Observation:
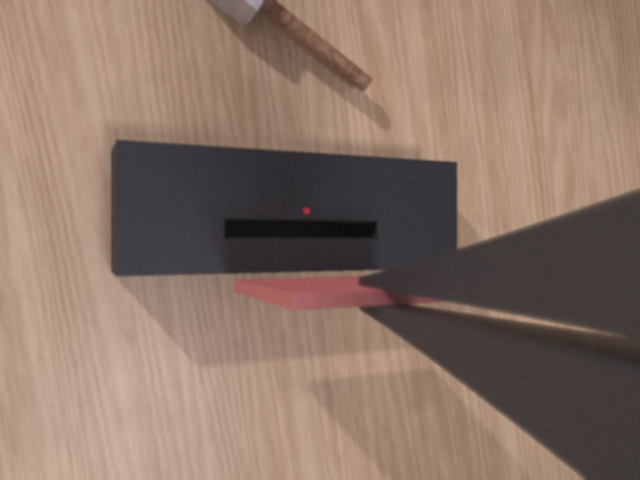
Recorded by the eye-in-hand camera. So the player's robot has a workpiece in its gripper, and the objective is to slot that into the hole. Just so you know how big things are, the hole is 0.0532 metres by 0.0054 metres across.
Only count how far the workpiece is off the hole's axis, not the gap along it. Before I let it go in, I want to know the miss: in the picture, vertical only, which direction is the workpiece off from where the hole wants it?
Down
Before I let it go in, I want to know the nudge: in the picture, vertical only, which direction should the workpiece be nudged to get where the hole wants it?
Up
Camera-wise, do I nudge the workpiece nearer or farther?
nearer
